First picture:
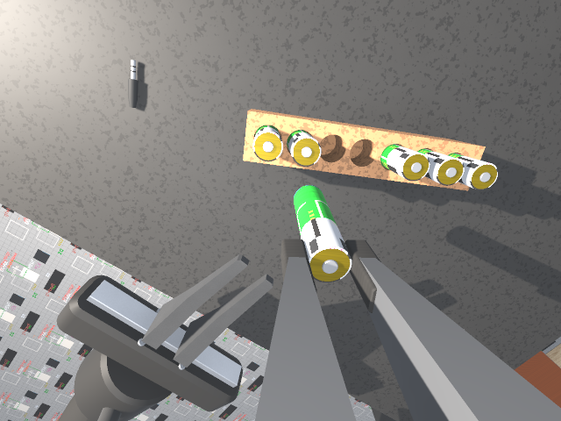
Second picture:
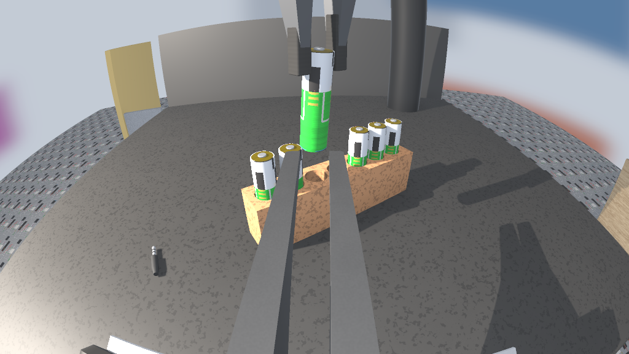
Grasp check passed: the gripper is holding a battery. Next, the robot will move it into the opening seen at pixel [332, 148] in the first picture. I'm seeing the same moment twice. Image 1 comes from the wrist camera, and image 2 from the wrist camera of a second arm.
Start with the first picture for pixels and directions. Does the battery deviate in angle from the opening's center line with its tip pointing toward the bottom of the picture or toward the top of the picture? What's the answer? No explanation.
up

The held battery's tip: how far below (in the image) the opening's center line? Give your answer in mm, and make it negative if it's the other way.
+23.1

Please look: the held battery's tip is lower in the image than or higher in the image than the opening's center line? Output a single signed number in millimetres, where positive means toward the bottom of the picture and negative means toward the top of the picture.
+23.1

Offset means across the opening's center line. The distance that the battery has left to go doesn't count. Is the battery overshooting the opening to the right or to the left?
left

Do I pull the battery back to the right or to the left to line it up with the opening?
right
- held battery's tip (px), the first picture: (308, 198)
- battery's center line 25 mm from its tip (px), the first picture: (314, 218)
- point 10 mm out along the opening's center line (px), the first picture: (335, 151)
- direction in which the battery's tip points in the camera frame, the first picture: [-0.04, -0.45, 0.89]
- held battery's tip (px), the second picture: (313, 145)
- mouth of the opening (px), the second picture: (316, 175)
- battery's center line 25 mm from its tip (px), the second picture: (315, 111)
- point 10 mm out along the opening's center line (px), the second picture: (316, 165)
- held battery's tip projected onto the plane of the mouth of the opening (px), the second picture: (313, 197)
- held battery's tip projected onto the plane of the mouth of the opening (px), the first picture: (300, 180)

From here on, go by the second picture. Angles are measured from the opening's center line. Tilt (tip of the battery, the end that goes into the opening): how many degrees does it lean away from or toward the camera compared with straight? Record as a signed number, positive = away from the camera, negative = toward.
4°

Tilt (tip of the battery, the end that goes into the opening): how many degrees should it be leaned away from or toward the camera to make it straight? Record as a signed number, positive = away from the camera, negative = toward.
-4°
